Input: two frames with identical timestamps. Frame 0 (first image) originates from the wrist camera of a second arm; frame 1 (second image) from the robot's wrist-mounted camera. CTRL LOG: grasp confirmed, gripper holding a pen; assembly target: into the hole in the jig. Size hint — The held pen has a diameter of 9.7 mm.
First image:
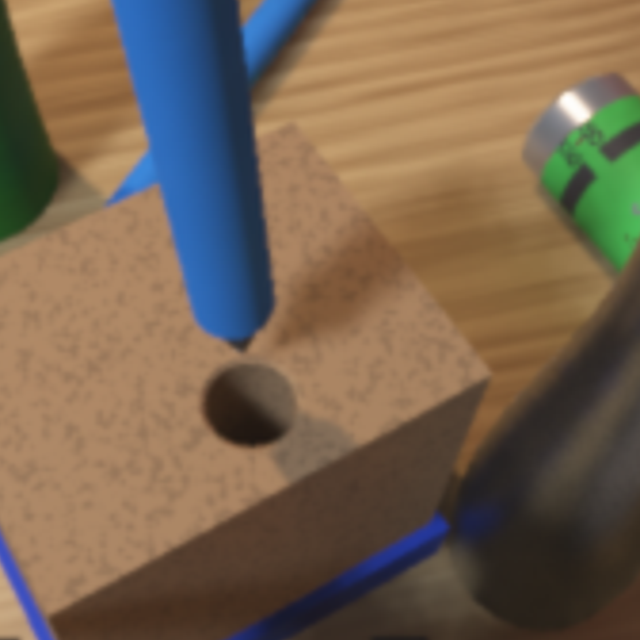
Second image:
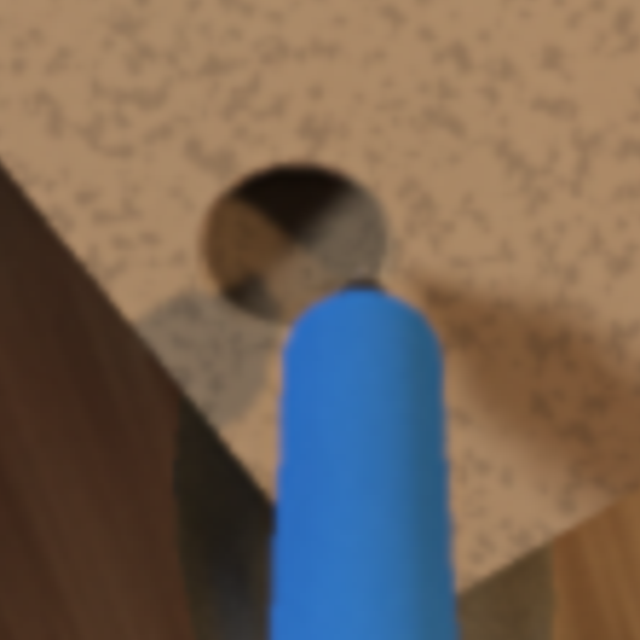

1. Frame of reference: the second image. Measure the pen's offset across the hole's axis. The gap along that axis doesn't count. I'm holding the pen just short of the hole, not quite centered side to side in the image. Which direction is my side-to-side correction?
Leftward.
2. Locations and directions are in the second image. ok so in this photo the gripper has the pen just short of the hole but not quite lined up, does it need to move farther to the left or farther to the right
farther to the left
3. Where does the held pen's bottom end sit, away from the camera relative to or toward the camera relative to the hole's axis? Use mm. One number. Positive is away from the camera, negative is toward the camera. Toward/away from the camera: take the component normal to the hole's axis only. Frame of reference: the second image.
-1
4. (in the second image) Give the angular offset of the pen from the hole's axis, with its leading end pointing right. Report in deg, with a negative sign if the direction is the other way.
3
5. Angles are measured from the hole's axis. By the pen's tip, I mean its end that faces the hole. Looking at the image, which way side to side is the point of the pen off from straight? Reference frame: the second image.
Right
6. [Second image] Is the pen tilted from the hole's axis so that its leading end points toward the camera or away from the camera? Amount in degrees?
Away, 6 deg
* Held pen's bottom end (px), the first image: (242, 351)
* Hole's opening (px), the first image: (251, 402)
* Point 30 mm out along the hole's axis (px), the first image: (257, 272)
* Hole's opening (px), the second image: (296, 250)
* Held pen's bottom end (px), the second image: (362, 276)
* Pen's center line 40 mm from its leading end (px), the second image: (363, 584)
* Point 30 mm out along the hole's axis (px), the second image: (320, 504)
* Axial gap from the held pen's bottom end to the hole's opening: 6 mm
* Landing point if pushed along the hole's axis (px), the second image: (356, 230)
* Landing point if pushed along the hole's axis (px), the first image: (242, 374)
